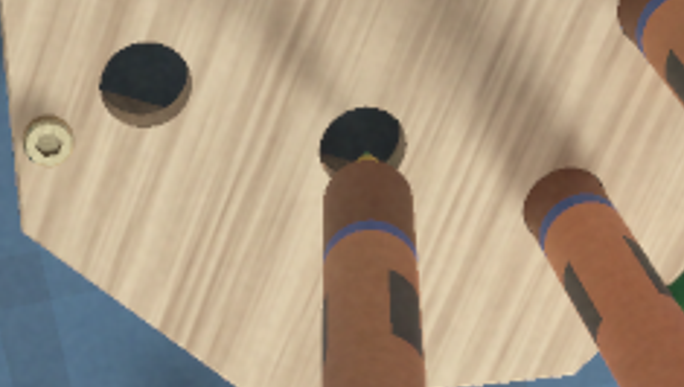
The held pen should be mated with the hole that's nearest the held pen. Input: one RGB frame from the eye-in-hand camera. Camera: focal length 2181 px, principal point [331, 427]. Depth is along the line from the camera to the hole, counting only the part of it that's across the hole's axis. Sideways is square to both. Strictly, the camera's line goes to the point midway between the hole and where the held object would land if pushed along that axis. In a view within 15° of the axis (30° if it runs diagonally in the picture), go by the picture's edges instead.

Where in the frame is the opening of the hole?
[363, 148]

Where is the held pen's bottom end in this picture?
[366, 156]

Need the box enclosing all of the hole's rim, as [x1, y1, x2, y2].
[319, 107, 406, 188]

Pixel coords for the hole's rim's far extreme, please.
[379, 183]

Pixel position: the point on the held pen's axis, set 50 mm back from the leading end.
[373, 354]

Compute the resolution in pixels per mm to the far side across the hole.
7.1

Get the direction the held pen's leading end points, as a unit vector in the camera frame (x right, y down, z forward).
[0.00, -0.52, 0.85]

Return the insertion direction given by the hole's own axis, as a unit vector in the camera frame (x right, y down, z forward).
[-0.18, -0.53, 0.83]

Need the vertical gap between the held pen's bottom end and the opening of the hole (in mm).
2.4 mm

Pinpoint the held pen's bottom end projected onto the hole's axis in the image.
[366, 156]

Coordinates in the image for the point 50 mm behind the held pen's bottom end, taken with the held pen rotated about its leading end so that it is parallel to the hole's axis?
[460, 360]

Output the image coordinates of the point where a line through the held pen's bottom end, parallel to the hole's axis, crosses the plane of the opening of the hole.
[362, 148]

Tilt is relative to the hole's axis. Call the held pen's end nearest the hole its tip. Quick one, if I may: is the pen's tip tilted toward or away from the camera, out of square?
Away

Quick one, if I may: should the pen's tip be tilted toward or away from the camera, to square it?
Toward

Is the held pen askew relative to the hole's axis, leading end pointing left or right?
right

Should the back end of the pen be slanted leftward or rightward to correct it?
It should be slanted rightward.

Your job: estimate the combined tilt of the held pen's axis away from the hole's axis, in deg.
11 degrees
